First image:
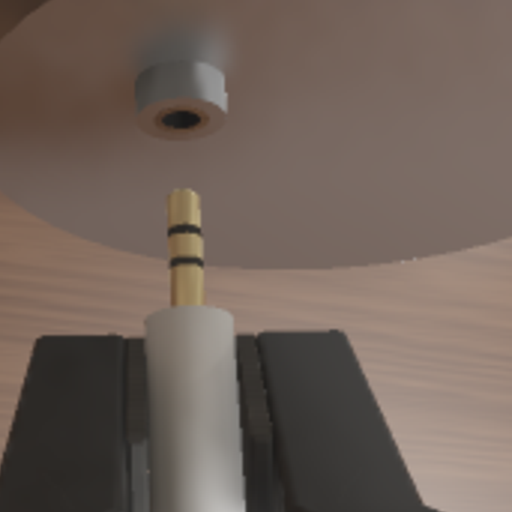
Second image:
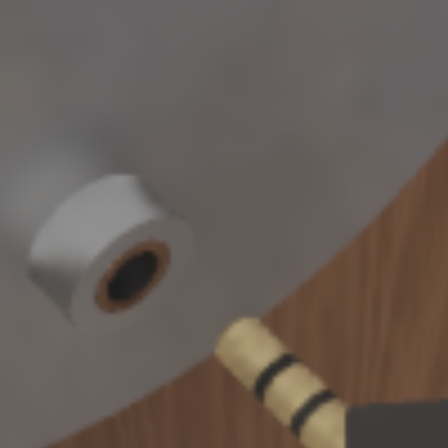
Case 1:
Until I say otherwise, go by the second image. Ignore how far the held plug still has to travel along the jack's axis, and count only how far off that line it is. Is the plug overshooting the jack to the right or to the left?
right
